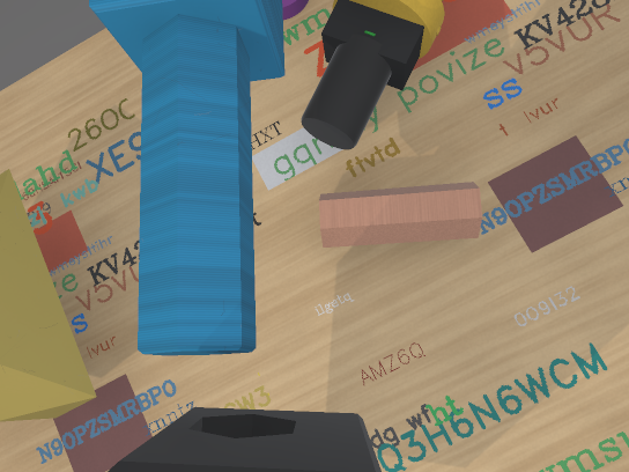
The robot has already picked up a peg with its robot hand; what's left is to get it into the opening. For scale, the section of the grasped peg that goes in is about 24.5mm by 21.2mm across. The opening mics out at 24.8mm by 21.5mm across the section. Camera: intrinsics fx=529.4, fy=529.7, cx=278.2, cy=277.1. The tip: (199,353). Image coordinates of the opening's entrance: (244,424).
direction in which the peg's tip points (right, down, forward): [0.03, 0.98, -0.18]
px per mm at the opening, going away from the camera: 1.0
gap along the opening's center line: 15.6 mm
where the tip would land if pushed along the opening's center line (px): (196,430)
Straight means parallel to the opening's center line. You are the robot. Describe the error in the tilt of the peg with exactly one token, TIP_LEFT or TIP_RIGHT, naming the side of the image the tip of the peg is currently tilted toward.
TIP_RIGHT
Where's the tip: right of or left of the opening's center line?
left
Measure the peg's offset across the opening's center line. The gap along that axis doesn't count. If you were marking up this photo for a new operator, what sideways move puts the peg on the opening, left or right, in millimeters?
Right, 9.9 mm
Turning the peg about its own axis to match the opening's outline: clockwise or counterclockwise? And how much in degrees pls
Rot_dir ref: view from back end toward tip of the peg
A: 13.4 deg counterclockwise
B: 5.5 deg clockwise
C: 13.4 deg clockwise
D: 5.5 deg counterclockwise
D
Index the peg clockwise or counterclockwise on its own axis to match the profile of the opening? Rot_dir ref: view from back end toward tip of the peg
counterclockwise
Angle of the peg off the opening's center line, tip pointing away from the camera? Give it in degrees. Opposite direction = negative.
-6.8
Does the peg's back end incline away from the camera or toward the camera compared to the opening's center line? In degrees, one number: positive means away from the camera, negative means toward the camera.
+6.8
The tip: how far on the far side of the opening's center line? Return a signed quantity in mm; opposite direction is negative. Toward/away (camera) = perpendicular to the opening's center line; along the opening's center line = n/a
-5.7
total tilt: 7.2 deg
